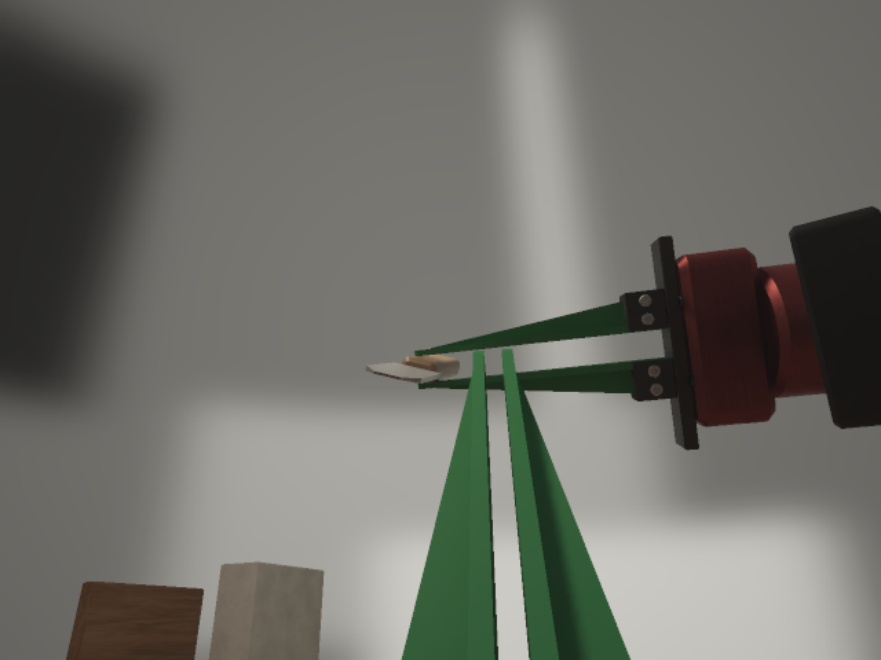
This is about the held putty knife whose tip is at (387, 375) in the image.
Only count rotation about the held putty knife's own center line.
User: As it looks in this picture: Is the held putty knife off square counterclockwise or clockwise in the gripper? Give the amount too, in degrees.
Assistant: clockwise, 19 degrees
